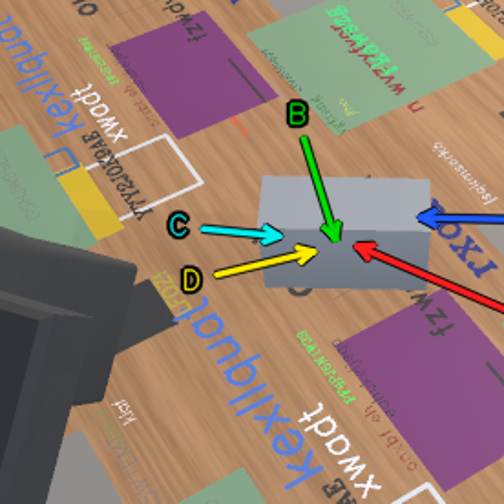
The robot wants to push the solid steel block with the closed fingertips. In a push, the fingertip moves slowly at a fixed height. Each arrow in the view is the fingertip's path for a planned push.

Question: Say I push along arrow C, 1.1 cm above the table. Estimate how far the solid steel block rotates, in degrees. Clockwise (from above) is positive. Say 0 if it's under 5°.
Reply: 0

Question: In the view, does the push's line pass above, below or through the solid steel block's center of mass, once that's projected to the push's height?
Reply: Through it

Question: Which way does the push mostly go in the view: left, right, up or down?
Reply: right
